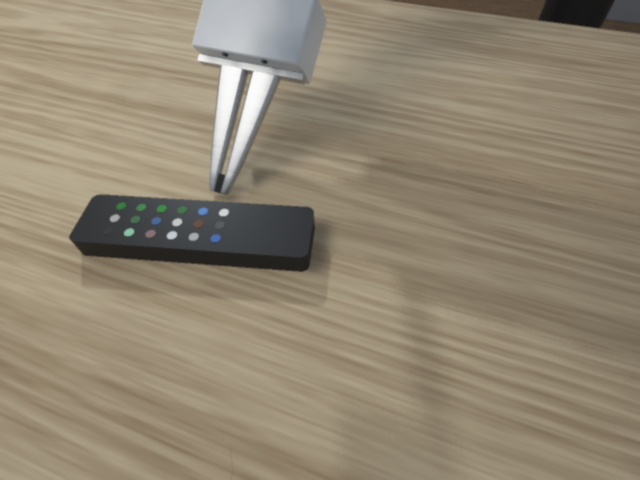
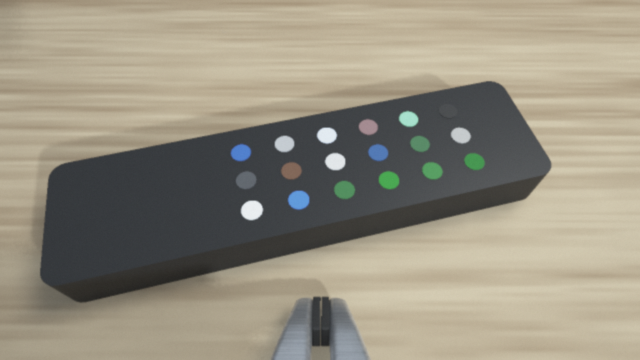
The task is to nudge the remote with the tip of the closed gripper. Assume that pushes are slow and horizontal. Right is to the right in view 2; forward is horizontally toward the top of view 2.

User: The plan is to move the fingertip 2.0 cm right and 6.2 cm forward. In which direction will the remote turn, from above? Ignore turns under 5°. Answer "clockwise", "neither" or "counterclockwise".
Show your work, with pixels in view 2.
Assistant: The push goes from (321, 304) to (370, 148).
In view 2, it goes mostly up.
The center of mass is at (303, 182). Projected to the push's height, it's at (303, 188).
The push's line passes right of the center of mass.
Pushing up, right of the center of mass, turns it counterclockwise.
Answer: counterclockwise
